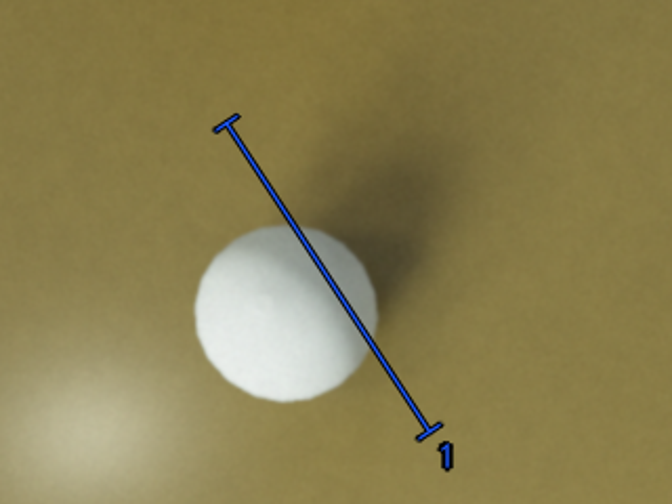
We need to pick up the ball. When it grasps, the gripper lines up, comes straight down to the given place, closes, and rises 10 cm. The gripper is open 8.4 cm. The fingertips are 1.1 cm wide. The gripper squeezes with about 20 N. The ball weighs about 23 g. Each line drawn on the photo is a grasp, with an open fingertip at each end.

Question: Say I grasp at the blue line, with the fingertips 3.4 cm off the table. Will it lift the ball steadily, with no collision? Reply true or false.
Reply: false
